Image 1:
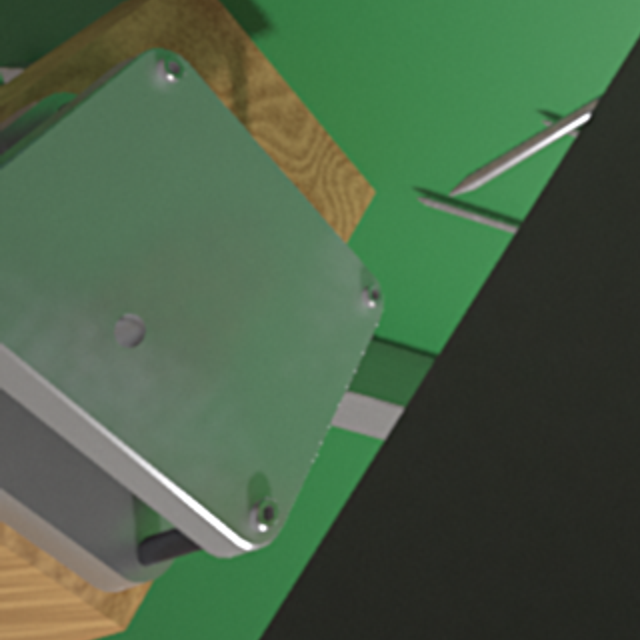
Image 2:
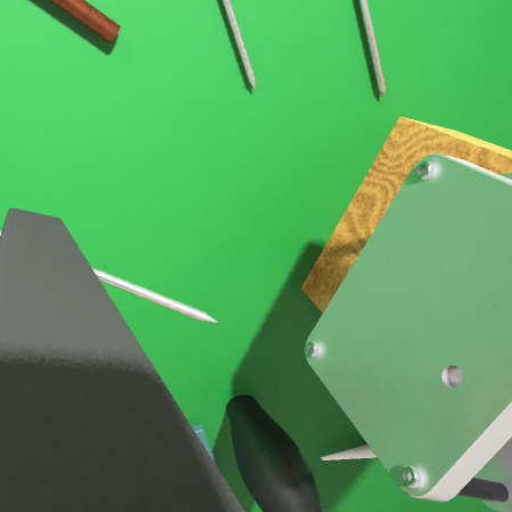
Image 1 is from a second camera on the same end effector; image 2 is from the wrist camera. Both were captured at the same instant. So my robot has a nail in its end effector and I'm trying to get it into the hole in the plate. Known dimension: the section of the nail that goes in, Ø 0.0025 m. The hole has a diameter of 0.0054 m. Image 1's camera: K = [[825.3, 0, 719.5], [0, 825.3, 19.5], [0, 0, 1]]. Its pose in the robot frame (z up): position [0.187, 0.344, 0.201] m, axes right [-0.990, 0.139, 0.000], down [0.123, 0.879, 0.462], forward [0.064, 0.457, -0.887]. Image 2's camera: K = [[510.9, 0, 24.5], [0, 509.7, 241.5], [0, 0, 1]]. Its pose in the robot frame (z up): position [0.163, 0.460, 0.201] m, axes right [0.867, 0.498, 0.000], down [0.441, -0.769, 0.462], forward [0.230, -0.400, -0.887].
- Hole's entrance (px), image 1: x=130, y=330
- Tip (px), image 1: x=449, y=195
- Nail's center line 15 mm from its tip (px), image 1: x=535, y=142
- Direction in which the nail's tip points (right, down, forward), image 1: [-0.85, 0.51, -0.15]
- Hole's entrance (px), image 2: x=451, y=376
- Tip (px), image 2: x=217, y=322
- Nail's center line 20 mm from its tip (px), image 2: x=137, y=290
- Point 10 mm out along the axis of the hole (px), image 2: x=415, y=369
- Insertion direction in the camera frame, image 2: [0.97, 0.20, 0.11]
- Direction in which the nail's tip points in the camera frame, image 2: [0.90, 0.36, -0.23]
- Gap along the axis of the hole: 60.7 mm
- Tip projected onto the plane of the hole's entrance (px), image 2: x=441, y=367
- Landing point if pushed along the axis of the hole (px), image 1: x=142, y=313
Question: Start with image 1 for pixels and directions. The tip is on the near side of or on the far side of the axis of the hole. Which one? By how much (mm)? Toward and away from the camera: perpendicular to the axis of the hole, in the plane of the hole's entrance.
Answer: 2.9 mm to the far side
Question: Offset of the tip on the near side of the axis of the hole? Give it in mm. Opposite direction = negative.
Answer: -2.9
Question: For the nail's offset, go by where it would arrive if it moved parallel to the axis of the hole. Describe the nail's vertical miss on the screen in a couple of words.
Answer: Too far up
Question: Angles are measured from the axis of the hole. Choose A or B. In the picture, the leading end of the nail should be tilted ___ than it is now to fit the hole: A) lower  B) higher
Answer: B
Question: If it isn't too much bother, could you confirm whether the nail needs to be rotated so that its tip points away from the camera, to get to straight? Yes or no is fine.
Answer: Yes
